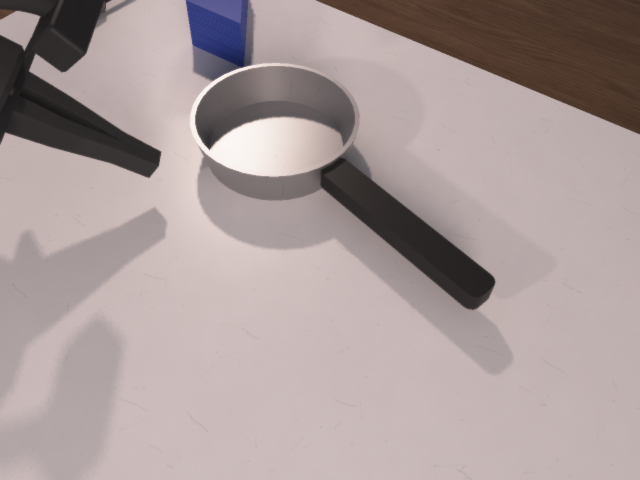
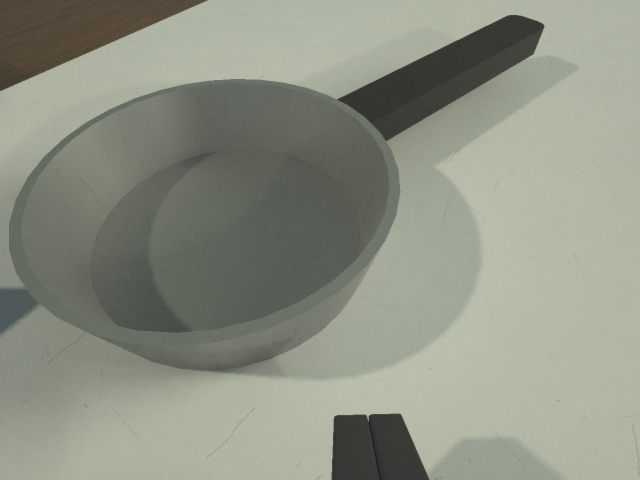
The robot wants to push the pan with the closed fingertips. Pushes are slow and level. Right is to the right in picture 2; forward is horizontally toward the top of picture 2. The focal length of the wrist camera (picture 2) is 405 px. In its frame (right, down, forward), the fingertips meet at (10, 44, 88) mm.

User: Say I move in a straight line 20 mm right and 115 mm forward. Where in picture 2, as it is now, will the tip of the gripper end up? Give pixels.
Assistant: (396, 130)

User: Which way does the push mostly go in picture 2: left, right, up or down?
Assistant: up

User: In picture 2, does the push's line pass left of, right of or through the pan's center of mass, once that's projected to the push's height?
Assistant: Right of it

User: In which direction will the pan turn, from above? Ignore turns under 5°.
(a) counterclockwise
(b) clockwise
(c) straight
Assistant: a

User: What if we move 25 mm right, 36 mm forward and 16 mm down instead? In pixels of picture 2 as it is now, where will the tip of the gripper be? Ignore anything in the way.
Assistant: (435, 327)

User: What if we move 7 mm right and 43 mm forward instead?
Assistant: (379, 281)
